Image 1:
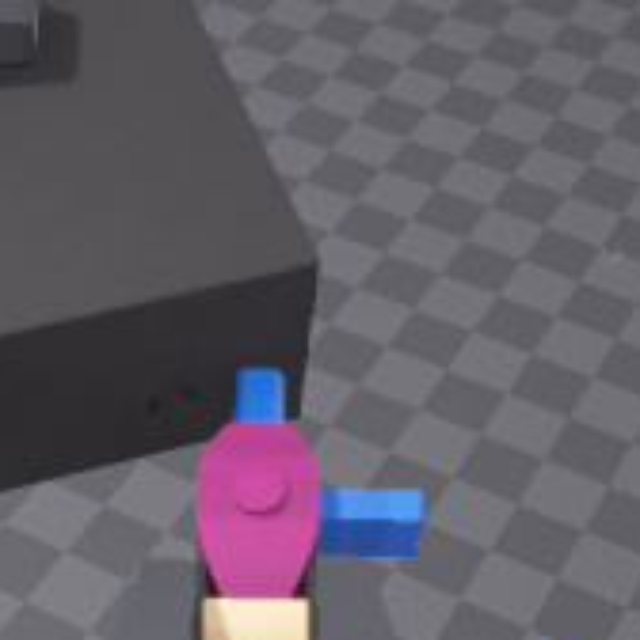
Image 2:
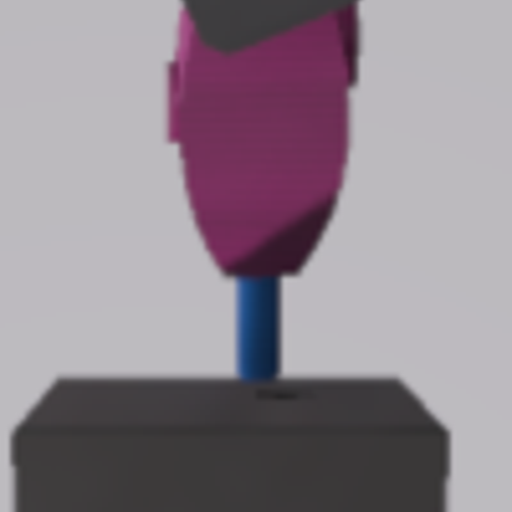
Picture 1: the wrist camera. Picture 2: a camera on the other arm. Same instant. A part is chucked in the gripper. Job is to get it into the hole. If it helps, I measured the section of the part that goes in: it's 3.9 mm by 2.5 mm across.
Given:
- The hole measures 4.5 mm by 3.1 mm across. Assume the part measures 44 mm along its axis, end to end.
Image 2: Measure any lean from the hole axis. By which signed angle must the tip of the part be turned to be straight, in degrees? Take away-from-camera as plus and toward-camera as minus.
-20°

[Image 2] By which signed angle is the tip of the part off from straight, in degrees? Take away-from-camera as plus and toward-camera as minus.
+20°

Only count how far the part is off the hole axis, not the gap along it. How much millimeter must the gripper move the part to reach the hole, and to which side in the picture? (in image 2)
1.5 mm to the right

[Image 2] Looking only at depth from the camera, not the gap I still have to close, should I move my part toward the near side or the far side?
Toward the near side.
